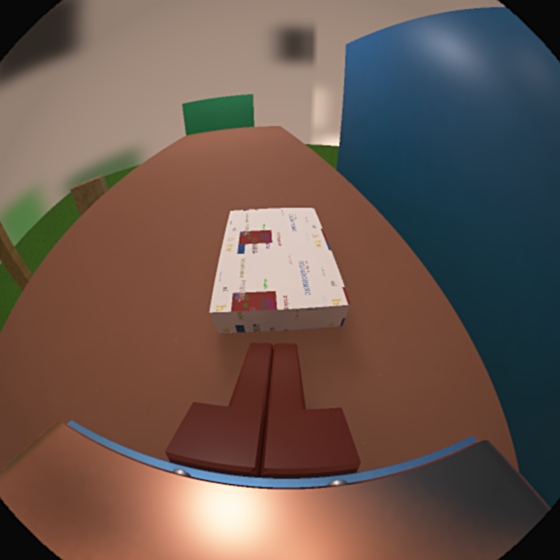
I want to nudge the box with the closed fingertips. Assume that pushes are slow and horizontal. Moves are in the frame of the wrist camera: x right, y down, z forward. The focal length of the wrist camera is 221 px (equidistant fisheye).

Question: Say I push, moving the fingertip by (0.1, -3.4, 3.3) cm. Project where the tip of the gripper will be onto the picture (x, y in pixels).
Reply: (275, 295)

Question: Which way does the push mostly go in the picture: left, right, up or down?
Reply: up

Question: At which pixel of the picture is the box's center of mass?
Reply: (275, 256)

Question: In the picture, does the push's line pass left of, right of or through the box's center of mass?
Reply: Through it

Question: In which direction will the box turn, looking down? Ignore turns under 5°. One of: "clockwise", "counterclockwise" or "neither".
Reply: neither

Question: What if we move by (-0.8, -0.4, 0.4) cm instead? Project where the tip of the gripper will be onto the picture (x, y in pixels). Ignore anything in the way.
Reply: (258, 351)

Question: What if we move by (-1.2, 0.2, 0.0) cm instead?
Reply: (252, 364)

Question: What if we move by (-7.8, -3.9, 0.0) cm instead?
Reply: (145, 289)
